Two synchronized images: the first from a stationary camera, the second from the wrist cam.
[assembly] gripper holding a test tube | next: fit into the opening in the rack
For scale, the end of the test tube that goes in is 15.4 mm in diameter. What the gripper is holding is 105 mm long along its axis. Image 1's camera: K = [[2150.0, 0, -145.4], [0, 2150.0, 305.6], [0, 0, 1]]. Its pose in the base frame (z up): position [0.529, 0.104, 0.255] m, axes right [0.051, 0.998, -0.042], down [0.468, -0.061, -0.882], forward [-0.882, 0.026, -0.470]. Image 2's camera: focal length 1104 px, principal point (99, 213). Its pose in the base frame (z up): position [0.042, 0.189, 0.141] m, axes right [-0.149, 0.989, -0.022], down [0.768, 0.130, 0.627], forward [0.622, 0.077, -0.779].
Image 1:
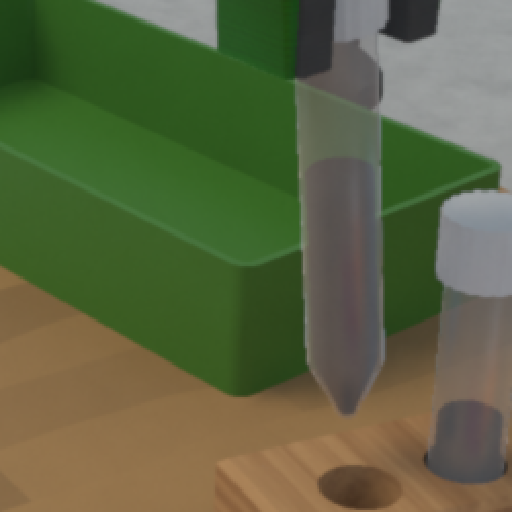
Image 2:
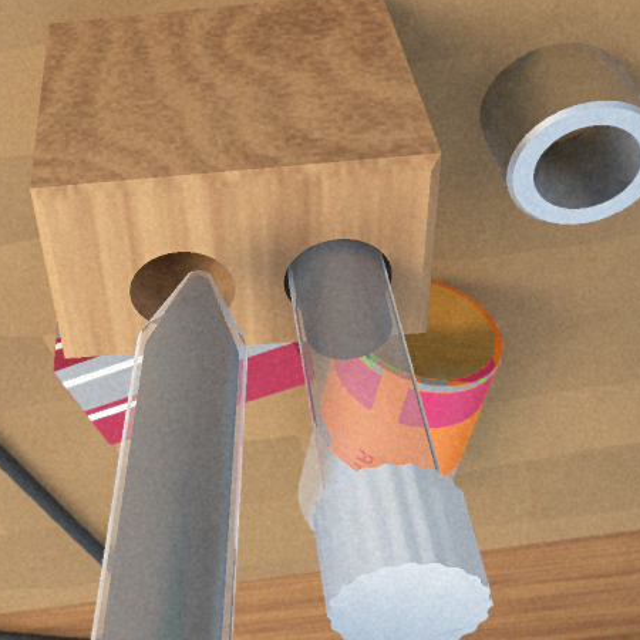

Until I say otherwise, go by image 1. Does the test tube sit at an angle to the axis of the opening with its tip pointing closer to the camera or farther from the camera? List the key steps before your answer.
If it were straight, the test tube would be seen about 59° from end-on
It's seen about 54° from end-on
Its back end leans 59 - 54 = 5° closer to the camera, so its tip points farther from the camera
Answer: farther

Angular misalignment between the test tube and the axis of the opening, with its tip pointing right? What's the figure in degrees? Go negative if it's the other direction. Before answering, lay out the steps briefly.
Tip at (347, 413)
50 mm back along its center line: (340, 207)
If it were straight, that would be at (363, 196)
The difference has a component of 21.7 px left
At about 5.2 px/mm, that's 21.7 / 5.2 = 4.2 mm
Its back end leans asin(4.2 / 50) = 5° that way, so its tip points right
Answer: 5

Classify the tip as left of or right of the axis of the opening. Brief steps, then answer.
Tip at (347, 413), opening at (360, 487)
Gap along the axis ≈ 10.4 mm
Pushed straight in, it lands at (343, 455)
Its miss has a component of 18.8 px left
Scale that way ≈ 4.93 px/mm
Offset = 18.8 / 4.93 = 3.8 mm
Answer: left

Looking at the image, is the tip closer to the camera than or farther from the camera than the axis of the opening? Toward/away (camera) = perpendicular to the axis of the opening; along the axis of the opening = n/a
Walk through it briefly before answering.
Image 1: tip at (347, 413), opening at (360, 487)
Image 2: tip at (199, 279), opening at (182, 291)
Let g be the gap along the axis, d the offset away from image 1's camera, and s the offset to the right in image 1
s ≈ -3.8 mm
In image 1 it looks 15.0 mm out along the axis: 0.84 g + 0.54 d = 15.0
In image 2 it looks -1.7 mm out along the axis: 0.68 g - 0.63 d + 0.37 s = -1.7
Solving: g = 10.4 mm, d = 11.7 mm
Answer: farther
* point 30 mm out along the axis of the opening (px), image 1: (370, 360)
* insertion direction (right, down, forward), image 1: [0.04, 0.88, 0.47]
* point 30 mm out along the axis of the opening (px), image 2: (190, 437)
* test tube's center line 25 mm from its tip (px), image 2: (185, 414)
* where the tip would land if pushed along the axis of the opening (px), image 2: (196, 234)

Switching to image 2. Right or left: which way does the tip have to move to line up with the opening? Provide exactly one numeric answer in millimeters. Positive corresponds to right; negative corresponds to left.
-2.7

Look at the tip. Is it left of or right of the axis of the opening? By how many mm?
2.7 mm right
